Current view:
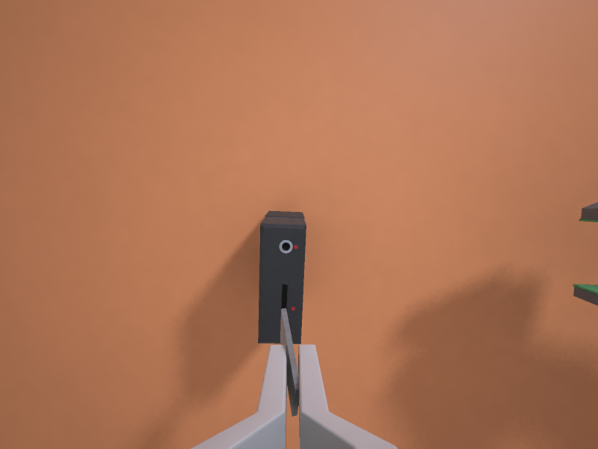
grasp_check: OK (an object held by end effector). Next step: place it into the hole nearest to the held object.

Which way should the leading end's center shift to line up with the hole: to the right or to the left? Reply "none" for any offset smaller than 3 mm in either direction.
none
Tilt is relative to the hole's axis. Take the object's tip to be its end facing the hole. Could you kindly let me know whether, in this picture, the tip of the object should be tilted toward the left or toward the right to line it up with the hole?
The tip should be tilted toward the right.
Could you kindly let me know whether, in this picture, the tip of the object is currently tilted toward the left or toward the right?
The tip is tilted toward the left.
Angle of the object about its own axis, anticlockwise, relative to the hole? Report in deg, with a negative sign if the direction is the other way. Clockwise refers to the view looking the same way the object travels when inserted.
2
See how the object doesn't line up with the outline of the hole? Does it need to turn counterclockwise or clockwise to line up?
clockwise
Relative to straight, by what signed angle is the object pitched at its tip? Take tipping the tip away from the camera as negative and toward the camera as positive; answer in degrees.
+29°
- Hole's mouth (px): (283, 308)
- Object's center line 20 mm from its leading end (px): (290, 369)
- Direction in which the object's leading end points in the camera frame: [-0.19, -0.60, 0.77]
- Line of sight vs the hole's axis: 26 deg
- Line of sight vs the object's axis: 58 deg
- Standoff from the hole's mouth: 16 mm
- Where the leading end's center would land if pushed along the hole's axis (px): (283, 308)
